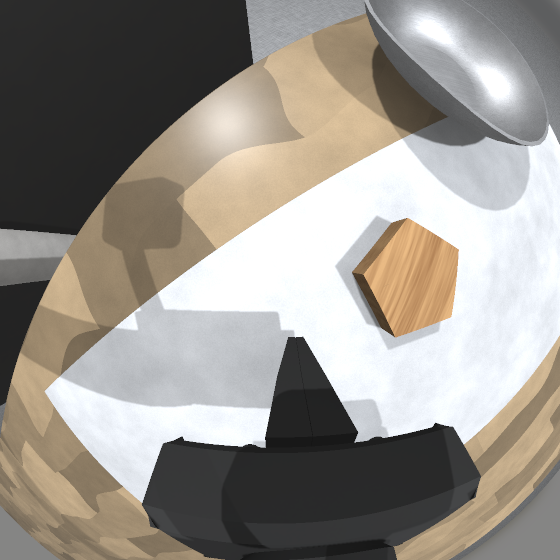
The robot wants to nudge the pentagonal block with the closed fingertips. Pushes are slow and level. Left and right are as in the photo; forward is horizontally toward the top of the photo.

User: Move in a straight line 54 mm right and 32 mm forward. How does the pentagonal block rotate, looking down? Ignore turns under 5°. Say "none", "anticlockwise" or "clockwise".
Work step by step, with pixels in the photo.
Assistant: The push goes from (295, 348) to (389, 290).
In the photo, it goes mostly right.
The center of mass is at (410, 278). Projected to the push's height, it's at (406, 277).
The push's line passes through the center of mass.
Pushing right, through the center of mass, slides it with almost no turn.
Answer: none
